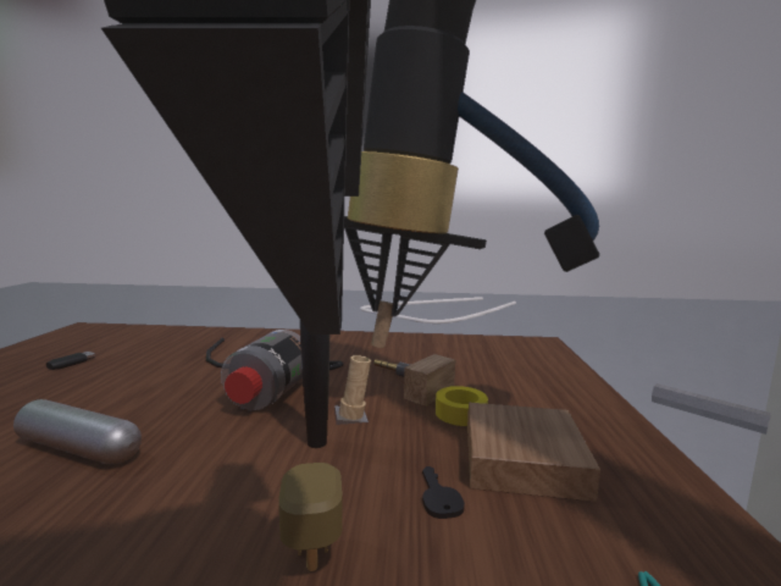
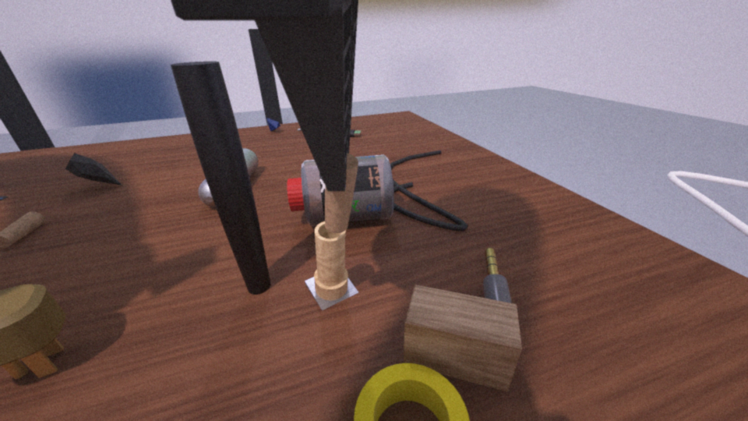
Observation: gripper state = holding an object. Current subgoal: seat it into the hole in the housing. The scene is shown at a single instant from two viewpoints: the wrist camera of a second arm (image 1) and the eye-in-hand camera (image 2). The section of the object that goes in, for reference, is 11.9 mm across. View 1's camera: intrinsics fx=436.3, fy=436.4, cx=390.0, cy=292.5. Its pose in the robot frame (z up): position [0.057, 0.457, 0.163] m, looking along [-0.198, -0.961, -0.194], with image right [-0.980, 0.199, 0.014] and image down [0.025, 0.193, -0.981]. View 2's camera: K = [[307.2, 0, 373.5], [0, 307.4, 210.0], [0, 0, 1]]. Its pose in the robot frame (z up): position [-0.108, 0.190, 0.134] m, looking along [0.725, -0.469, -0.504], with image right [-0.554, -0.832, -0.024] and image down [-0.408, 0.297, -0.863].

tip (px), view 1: [377, 345]
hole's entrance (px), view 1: [360, 359]
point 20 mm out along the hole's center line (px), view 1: [365, 334]
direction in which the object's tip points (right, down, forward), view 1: [-0.22, 0.97, 0.09]
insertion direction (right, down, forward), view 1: [-0.18, 0.97, 0.16]
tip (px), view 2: [336, 225]
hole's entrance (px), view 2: [330, 230]
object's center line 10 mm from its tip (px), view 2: [337, 208]
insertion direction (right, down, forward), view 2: [-0.07, 0.78, 0.62]
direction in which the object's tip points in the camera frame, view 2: [-0.15, 0.76, 0.63]
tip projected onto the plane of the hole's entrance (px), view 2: [336, 245]
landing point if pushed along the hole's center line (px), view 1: [375, 361]
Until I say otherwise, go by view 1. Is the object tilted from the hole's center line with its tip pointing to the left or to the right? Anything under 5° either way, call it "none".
none
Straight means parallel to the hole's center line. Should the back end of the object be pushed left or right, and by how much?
Left, 3°
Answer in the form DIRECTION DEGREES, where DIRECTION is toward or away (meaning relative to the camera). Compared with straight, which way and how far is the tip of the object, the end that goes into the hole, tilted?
toward 4
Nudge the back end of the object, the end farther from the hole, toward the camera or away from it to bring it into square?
Toward the camera
